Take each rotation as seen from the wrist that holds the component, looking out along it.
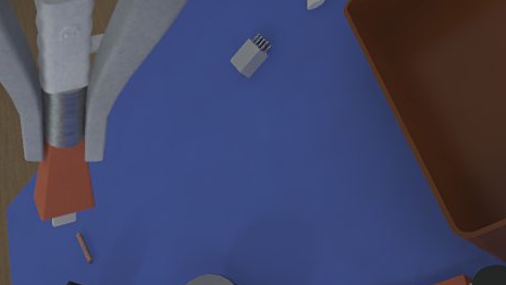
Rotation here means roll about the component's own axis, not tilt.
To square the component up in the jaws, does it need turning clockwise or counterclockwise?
Clockwise
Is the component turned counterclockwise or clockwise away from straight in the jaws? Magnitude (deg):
17 degrees counterclockwise
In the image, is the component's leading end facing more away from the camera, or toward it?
Away
